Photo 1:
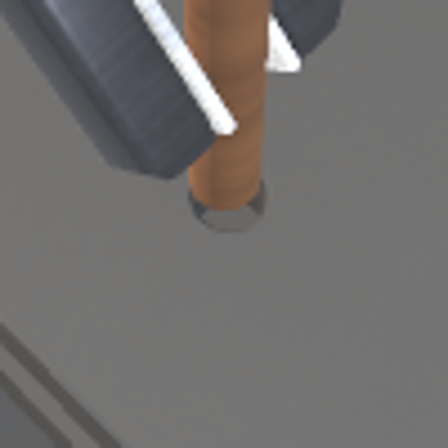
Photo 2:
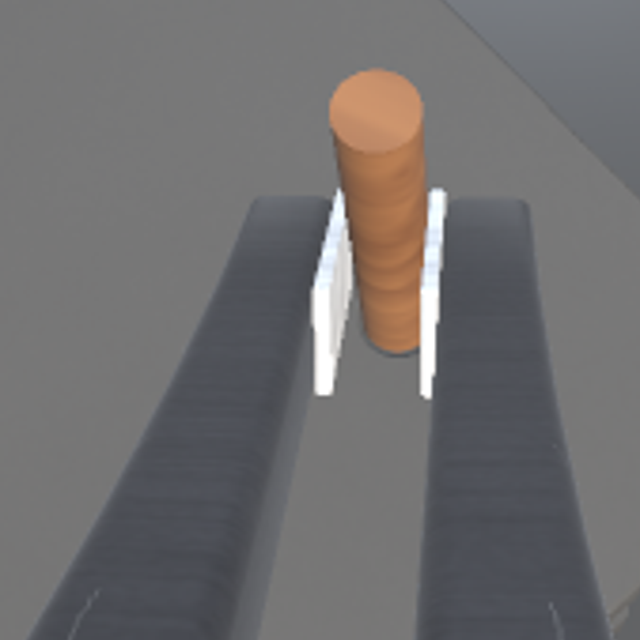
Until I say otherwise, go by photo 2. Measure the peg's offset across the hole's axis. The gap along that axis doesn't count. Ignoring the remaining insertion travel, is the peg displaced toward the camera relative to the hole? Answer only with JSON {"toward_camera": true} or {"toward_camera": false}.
{"toward_camera": true}
